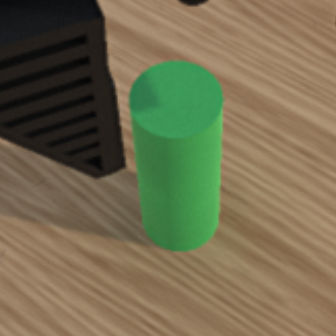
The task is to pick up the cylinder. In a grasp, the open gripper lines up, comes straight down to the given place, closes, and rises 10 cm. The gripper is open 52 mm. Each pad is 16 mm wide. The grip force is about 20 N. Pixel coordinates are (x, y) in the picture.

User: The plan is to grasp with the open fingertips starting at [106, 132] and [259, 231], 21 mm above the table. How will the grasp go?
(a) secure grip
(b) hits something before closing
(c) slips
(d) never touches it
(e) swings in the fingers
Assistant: a
